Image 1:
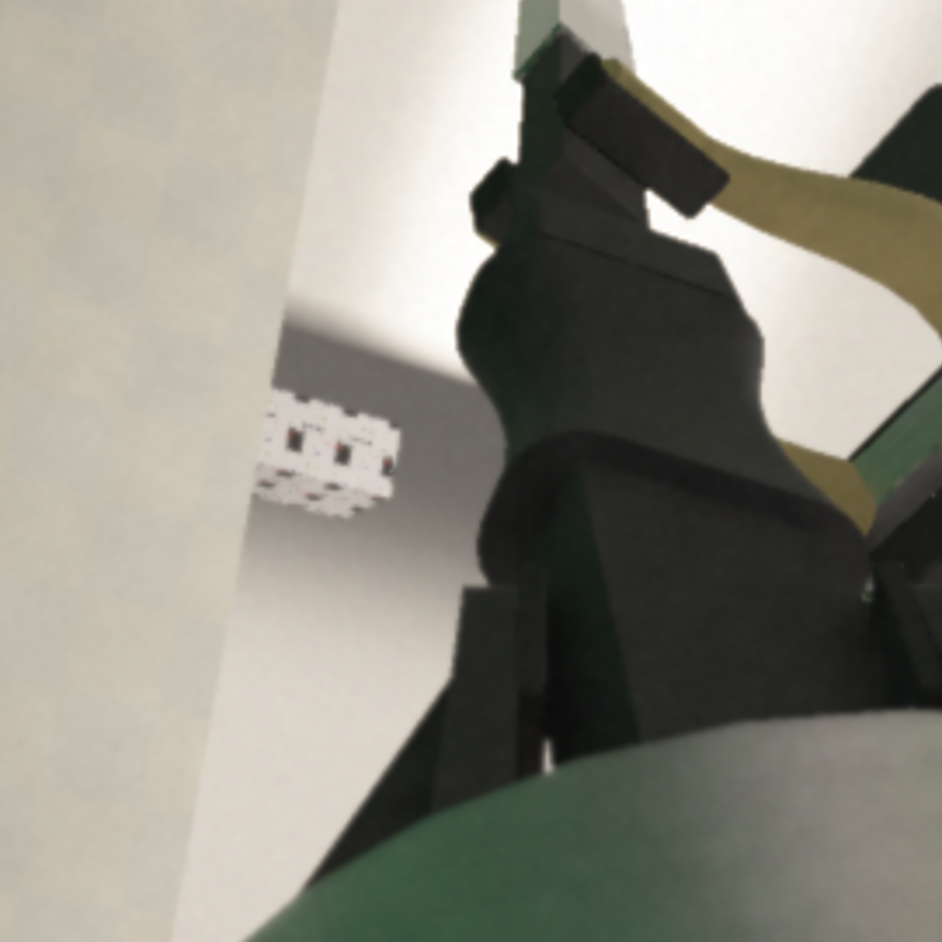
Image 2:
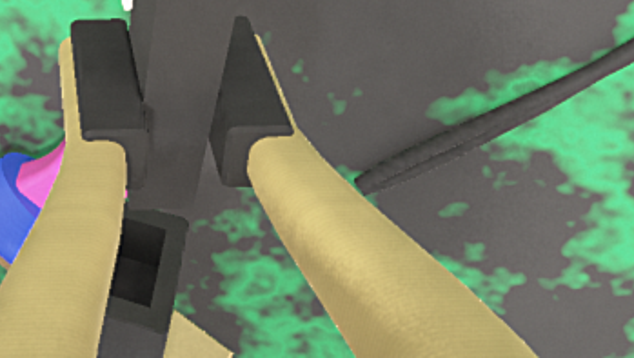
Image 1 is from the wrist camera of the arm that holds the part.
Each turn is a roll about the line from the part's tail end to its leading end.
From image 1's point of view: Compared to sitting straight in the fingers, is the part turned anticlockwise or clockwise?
Clockwise

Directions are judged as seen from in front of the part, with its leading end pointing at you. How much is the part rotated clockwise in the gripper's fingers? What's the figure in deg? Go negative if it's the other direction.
-21
